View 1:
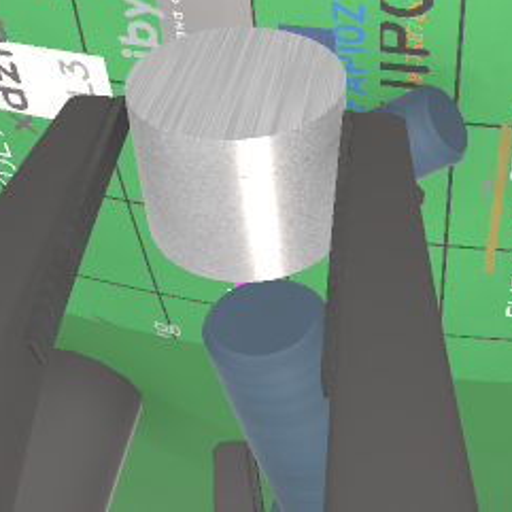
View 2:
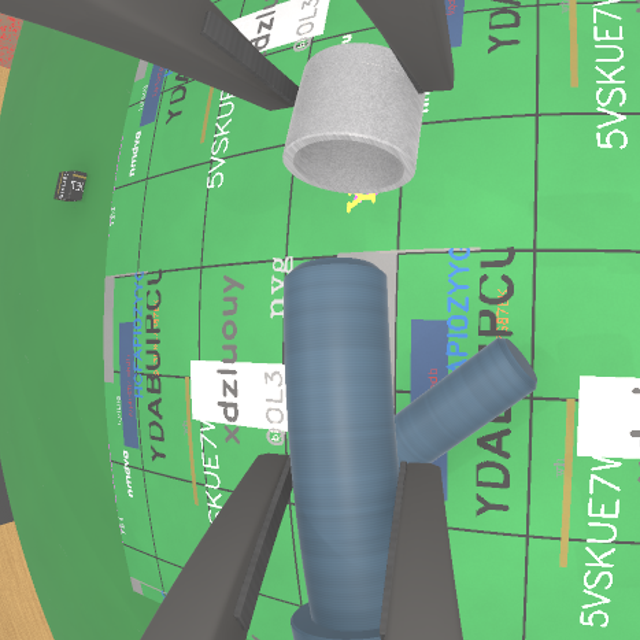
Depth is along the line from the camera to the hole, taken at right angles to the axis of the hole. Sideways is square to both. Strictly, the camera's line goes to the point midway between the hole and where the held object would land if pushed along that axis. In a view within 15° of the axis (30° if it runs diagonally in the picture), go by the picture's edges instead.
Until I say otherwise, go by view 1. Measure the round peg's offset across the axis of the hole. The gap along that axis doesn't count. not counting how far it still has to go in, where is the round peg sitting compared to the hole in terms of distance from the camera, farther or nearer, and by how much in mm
farther, 1.2 mm

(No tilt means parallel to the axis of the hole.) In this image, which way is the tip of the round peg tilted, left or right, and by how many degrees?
Left, 7 degrees
